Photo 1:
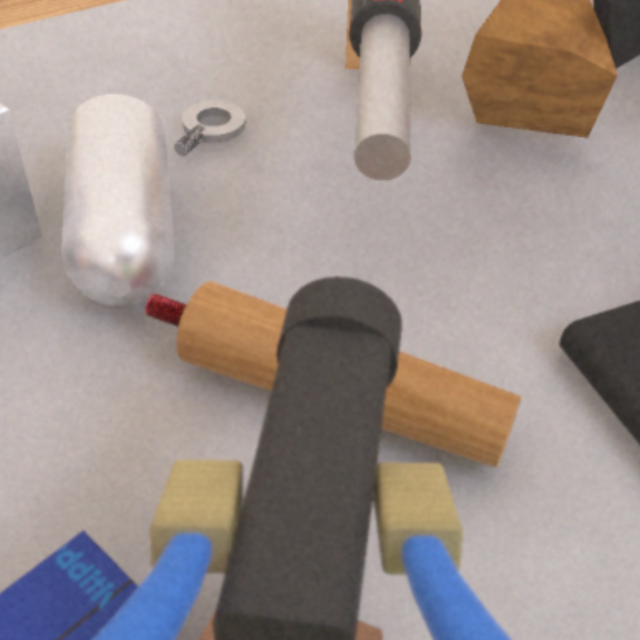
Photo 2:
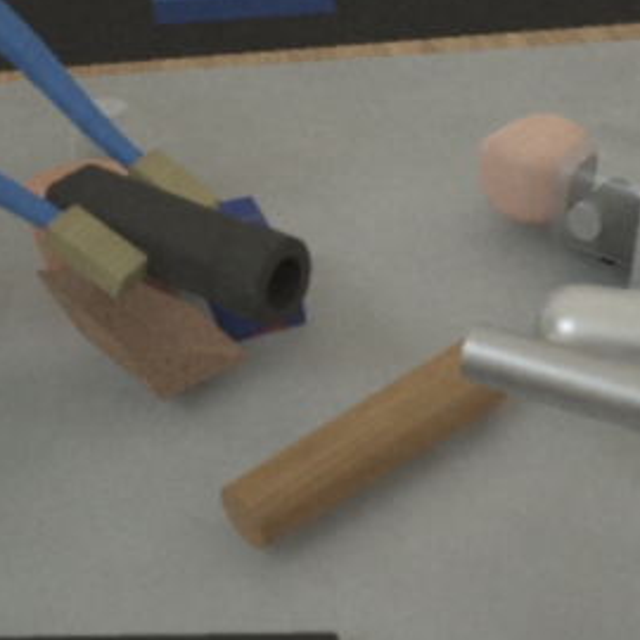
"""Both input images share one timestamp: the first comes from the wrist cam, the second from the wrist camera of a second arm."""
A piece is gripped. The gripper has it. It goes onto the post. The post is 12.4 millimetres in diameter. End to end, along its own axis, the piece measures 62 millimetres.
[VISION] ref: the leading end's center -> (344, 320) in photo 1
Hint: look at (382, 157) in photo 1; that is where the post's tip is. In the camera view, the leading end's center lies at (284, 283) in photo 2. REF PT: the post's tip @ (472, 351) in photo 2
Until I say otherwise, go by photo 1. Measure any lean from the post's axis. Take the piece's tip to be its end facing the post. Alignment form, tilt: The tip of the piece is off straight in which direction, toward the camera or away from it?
The tip is off straight by 2.9° away from the camera.
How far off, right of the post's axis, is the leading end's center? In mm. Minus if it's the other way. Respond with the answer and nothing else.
-6
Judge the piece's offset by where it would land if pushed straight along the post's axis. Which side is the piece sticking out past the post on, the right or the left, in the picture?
left
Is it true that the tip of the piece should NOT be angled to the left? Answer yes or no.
no
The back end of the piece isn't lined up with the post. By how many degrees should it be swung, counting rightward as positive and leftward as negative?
+4.7°
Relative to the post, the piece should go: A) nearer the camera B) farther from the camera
A
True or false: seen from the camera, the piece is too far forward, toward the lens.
False
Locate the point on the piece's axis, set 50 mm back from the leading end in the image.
(299, 562)
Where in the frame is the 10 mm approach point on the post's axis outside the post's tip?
(381, 185)
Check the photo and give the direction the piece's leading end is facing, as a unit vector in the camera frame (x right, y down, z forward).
[0.12, -0.67, 0.73]
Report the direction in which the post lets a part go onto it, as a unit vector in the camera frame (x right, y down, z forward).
[0.04, -0.71, 0.70]
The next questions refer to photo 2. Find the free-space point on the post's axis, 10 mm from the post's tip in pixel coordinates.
(428, 338)
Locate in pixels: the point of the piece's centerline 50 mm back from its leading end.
(115, 216)
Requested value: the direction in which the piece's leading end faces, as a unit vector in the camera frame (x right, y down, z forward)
[0.87, 0.39, -0.31]
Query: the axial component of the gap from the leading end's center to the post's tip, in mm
49 mm
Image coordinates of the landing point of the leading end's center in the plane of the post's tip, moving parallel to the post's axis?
(484, 340)
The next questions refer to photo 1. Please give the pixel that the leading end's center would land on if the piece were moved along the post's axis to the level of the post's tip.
(354, 160)
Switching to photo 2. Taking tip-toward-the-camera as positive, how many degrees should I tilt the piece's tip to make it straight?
-2.0 degrees
